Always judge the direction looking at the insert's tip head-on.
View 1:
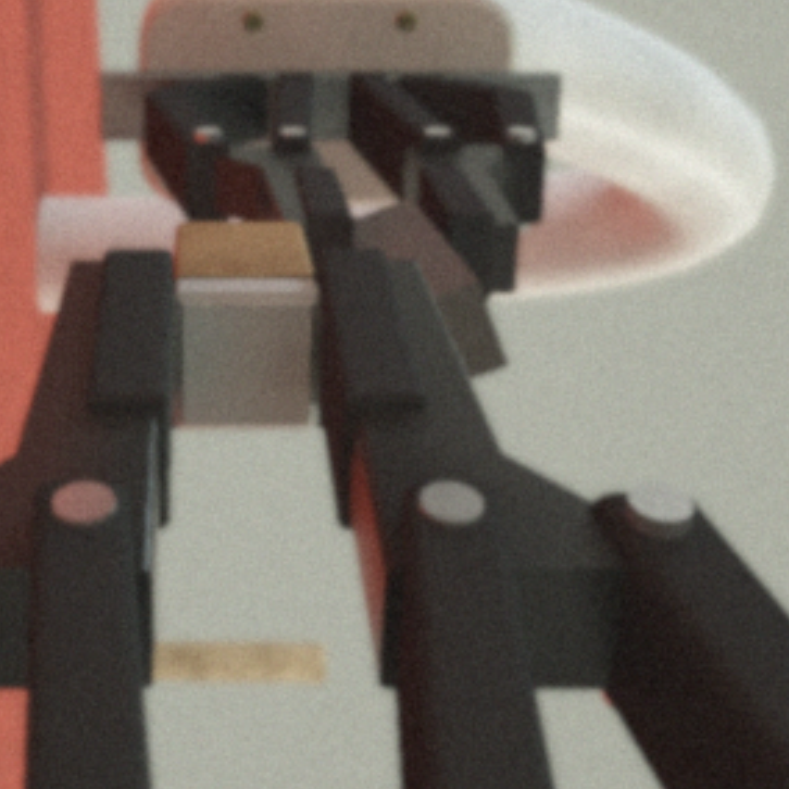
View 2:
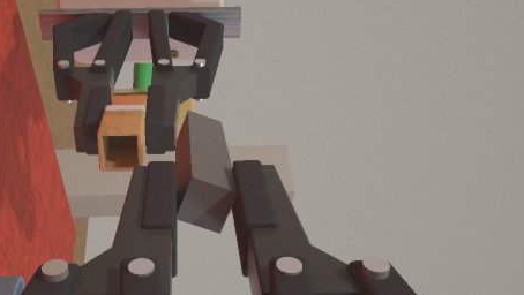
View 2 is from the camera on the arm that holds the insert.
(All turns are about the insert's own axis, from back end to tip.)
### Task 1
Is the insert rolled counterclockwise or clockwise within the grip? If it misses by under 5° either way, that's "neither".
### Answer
Counterclockwise
